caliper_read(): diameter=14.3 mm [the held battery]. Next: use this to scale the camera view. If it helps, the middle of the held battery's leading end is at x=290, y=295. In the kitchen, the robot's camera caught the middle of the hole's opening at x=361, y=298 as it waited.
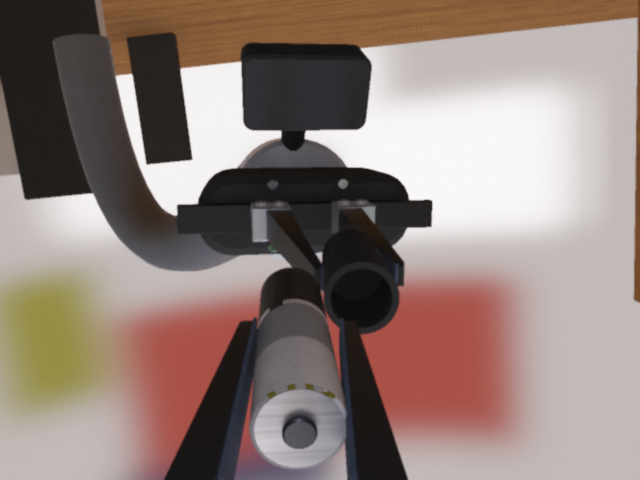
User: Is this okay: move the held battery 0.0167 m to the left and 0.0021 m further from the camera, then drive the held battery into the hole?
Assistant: No. That move goes the wrong way. Tilt the held battery's back end 4° to the left and 4° nearer to the camera, pivoting on its tip. Shift the held battery 0.0167 m to the right and 0.0021 m further from the camera. Then slide it straight in.
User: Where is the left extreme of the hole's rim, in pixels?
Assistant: x=330, y=300
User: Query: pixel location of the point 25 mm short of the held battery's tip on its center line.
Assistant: x=294, y=345
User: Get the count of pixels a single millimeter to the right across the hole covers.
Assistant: 4.2
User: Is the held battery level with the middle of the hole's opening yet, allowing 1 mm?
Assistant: Yes
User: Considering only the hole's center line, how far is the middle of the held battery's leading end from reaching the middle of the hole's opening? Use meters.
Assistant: 0.0008 m
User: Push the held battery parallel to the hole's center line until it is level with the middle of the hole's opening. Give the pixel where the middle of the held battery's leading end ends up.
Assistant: x=291, y=294
